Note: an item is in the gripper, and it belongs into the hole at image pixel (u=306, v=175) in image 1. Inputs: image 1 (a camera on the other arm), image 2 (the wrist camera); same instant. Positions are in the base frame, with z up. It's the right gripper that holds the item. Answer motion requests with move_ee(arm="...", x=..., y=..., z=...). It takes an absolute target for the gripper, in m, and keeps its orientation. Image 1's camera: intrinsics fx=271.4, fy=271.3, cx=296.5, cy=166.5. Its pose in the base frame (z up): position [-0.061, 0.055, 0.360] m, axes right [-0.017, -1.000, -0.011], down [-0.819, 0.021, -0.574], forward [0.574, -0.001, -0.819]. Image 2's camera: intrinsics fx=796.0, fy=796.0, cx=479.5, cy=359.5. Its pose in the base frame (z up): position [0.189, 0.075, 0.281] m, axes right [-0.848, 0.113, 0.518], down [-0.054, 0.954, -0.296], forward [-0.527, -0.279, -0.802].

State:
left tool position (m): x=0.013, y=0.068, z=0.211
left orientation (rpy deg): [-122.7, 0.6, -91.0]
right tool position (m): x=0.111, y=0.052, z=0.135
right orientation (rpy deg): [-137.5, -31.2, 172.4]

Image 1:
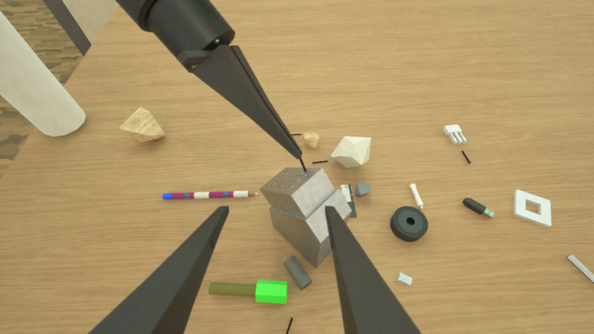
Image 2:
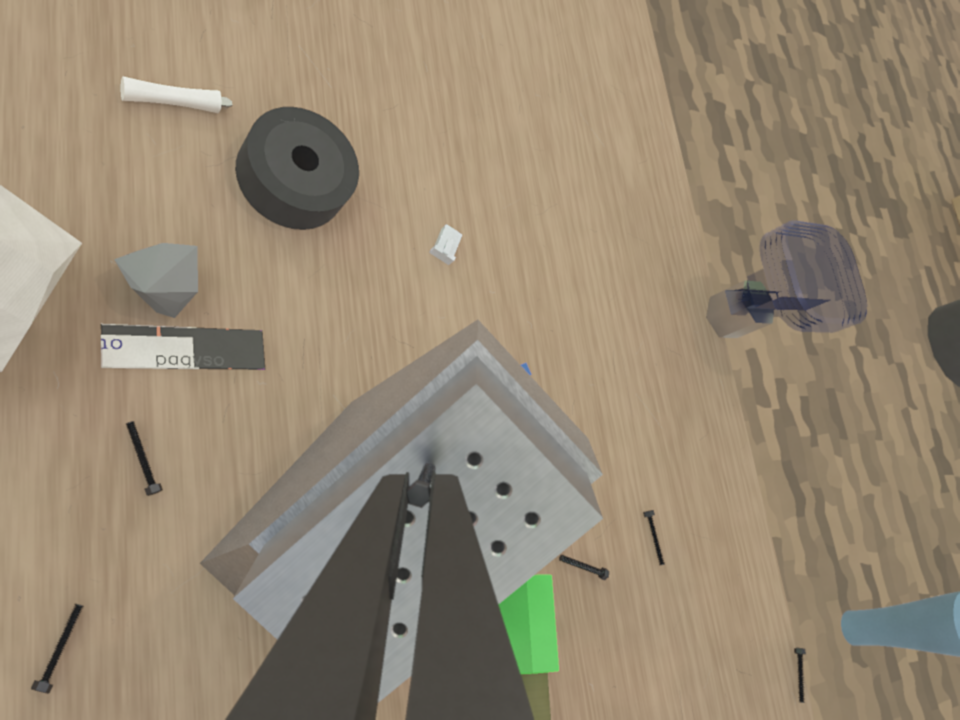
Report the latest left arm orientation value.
[-122.7, 0.6, -91.0]
